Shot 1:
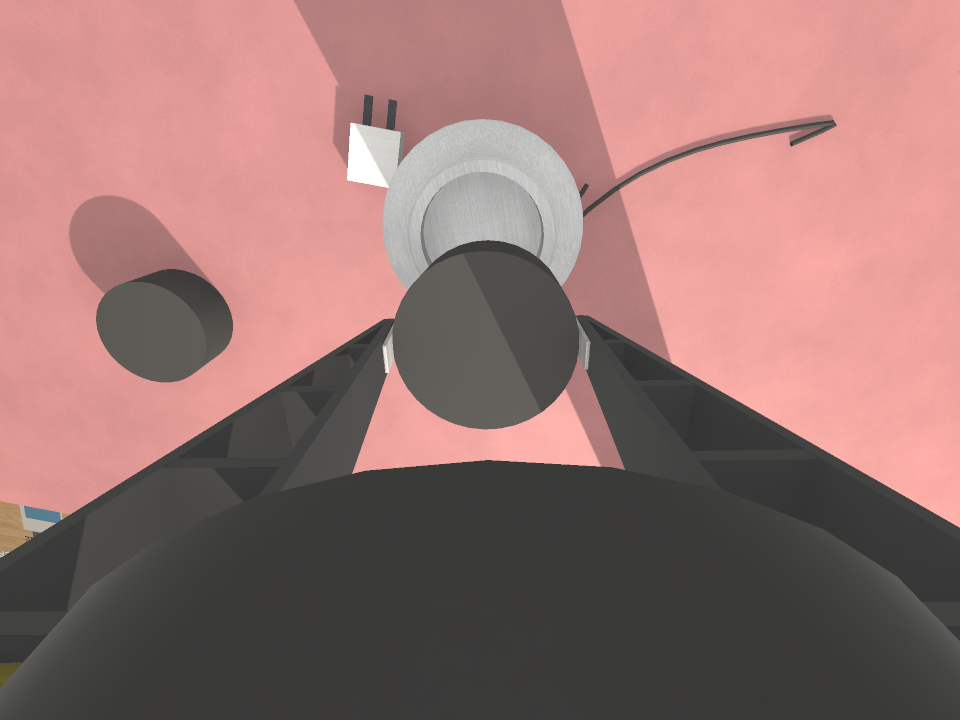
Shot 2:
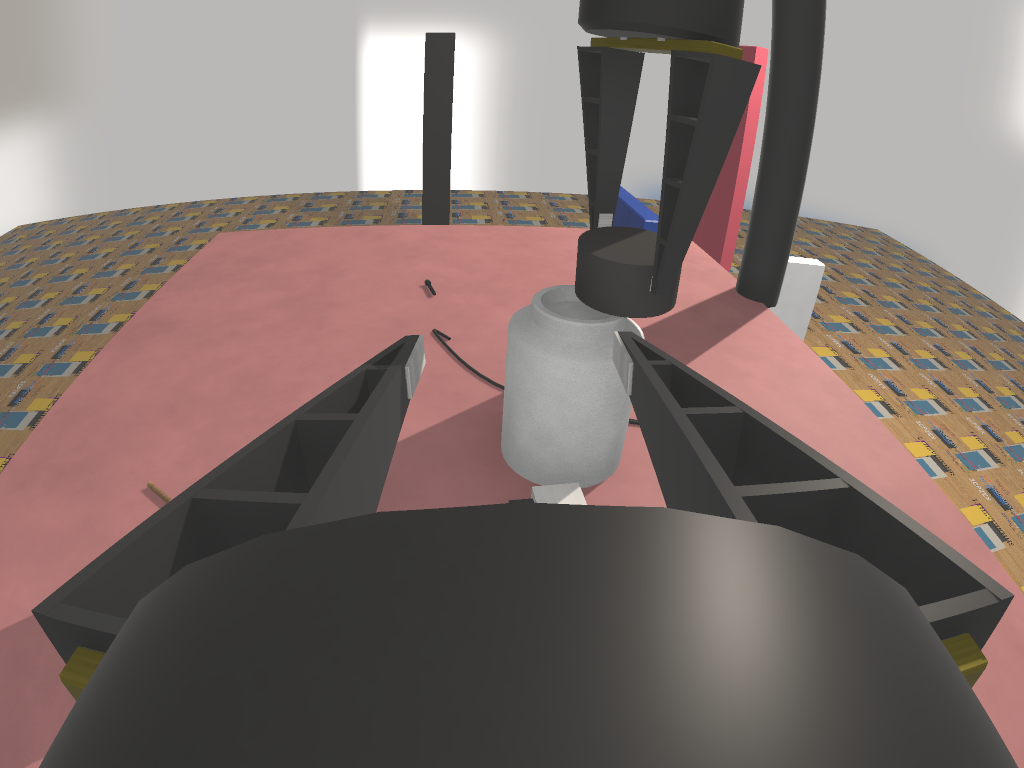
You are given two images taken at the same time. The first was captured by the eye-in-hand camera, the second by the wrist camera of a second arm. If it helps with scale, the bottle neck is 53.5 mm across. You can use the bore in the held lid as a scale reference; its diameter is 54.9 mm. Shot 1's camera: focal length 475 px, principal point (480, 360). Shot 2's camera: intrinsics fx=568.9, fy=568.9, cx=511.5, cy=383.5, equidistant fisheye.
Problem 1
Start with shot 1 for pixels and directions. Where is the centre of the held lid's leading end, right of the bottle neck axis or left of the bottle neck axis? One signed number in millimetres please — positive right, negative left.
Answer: 2
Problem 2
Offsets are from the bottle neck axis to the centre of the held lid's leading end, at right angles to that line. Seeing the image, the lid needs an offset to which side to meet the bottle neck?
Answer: The left
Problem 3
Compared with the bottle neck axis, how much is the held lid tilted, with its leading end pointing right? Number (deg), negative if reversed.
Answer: 2
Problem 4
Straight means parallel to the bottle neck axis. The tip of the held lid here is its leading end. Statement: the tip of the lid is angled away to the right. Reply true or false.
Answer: true
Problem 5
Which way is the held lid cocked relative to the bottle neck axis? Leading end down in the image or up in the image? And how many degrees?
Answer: 3° down
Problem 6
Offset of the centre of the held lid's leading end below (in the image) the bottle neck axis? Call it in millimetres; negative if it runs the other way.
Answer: 30
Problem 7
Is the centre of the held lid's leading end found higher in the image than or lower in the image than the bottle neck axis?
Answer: lower
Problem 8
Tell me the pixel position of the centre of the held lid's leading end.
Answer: (487, 320)
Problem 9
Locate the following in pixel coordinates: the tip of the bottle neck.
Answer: (482, 238)
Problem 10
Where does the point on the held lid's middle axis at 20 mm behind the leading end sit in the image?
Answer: (486, 336)
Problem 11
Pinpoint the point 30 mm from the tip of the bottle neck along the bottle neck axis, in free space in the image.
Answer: (481, 254)
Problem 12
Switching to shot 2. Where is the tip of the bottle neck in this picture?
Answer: (580, 302)
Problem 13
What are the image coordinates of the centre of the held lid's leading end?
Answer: (625, 293)
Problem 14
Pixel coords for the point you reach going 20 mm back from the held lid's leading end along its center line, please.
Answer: (629, 262)
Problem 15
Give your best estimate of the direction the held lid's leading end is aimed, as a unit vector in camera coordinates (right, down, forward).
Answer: [-0.01, 0.82, 0.58]
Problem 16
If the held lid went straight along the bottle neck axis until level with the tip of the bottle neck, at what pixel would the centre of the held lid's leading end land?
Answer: (625, 297)
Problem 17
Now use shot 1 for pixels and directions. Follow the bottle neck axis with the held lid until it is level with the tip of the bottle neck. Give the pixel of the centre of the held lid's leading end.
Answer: (487, 318)
